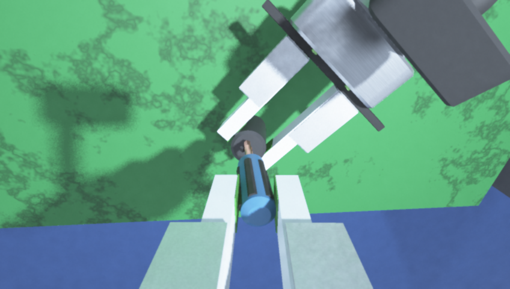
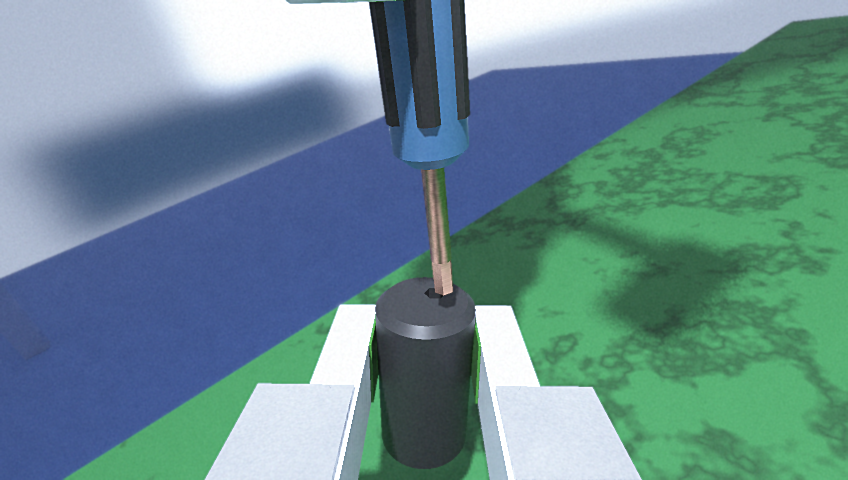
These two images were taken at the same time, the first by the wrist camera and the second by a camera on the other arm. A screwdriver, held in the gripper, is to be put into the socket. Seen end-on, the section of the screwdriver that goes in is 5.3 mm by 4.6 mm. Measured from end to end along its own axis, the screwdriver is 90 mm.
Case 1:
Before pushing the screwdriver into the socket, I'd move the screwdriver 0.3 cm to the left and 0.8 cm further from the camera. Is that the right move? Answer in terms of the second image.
No. Tilt the screwdriver's tail end 6° to the right and 4° further from the camera, pivoting on its tip. Twist it 23° clockwise, as seen from its tail end. Then make that move, and guide it straight in.
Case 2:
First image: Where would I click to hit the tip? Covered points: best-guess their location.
(247,143)
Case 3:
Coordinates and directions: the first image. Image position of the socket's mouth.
(242,149)
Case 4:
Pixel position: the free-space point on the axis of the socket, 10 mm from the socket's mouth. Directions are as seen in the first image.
(241,153)
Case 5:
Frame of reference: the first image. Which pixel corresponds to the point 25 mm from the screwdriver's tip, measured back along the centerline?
(249,156)
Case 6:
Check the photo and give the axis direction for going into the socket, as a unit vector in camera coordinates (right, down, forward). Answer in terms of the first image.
[0.04, -0.35, 0.93]
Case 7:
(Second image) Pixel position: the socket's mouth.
(434,293)
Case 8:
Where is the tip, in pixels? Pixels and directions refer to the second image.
(444,290)
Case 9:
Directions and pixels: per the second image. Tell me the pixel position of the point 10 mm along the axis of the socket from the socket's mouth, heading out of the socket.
(435,262)
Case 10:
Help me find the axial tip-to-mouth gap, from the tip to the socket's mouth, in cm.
0.6
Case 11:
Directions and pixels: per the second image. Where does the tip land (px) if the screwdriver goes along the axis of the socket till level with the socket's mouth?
(443,309)
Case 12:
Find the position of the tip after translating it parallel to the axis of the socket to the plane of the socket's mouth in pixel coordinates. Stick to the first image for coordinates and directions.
(247,140)
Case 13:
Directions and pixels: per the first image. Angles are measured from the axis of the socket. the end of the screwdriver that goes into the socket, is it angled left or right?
left
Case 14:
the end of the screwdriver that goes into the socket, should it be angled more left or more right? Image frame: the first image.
right
